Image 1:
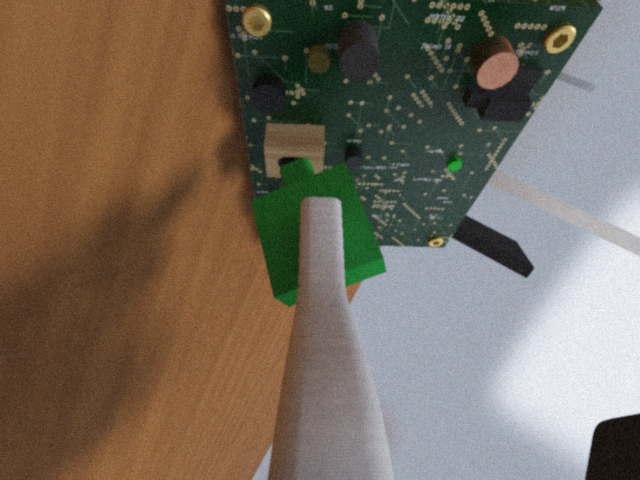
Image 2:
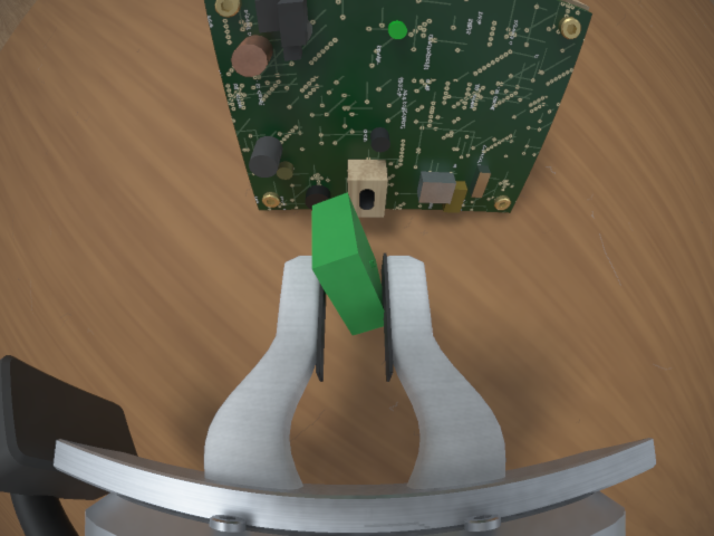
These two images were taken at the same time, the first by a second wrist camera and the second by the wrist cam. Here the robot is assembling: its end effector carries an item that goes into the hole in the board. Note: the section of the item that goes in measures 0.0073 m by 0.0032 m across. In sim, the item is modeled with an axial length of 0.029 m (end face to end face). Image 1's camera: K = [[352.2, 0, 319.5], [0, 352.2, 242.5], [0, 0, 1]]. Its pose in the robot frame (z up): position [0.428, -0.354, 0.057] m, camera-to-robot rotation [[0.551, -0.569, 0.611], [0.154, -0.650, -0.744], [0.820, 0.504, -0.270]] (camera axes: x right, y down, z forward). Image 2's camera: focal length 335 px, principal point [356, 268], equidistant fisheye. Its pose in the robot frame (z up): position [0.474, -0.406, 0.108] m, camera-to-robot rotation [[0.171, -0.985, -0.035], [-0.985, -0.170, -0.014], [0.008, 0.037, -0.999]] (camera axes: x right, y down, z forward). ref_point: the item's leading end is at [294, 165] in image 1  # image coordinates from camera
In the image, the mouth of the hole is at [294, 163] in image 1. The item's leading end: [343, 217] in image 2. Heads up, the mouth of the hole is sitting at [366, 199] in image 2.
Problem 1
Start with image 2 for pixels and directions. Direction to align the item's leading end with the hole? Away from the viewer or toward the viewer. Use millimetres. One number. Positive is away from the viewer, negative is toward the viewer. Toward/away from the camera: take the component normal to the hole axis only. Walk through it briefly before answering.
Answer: Image 2: tip at [343, 217], hole at [366, 199]
Image 1: tip at [294, 165], hole at [294, 163]
Let g be the gap along the axis, d the offset away from image 2's camera, and s the offset to the right in image 2
s ≈ -6.1 mm
In image 2 it looks 4.4 mm out along the axis: 0.71 g + 0.7 d + 0.03 s = 4.4
In image 1 it looks 0.0 mm across the axis (right is positive): -1.0 d + 0.04 s = 0.0
Solving: g = 6.7 mm, d = -0.2 mm
Answer: 0.2
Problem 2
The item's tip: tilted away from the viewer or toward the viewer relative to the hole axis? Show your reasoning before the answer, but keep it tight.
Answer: If it were straight, the item would be seen about 48° from end-on
It's seen about 32° from end-on
Its rear end leans 48 - 32 = 16° toward the viewer, so its tip points away from the viewer
Answer: away
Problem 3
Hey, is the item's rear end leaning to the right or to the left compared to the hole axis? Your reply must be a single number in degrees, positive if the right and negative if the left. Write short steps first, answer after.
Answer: Tip at [343, 217]
20 mm back along its center line: [350, 268]
If it were straight, that would be at [342, 285]
The difference has a component of 8.9 px to the right
At about 4.6 px/mm, that's 8.9 / 4.6 = 1.9 mm
Its rear end leans asin(1.9 / 20) = 5° that way, so its tip points to the left
Answer: 5
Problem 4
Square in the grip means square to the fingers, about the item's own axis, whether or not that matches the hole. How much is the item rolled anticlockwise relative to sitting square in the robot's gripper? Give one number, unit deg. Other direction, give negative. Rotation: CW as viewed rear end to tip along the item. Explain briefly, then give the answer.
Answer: Across its tip, its midline runs from [338, 219] to [349, 215]
Square in the fingers, that would run from [337, 218] to [350, 217]
So it's rolled about 20° anticlockwise
Answer: 20
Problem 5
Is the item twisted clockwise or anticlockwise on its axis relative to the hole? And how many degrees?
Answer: anticlockwise, 19°
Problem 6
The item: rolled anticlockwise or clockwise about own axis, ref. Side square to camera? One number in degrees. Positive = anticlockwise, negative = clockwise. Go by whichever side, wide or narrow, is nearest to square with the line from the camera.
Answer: 14
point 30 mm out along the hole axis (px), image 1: [289, 269]
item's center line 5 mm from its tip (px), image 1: [300, 182]
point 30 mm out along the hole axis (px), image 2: [369, 298]
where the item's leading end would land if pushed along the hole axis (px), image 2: [344, 199]
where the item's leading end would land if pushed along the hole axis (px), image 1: [295, 144]
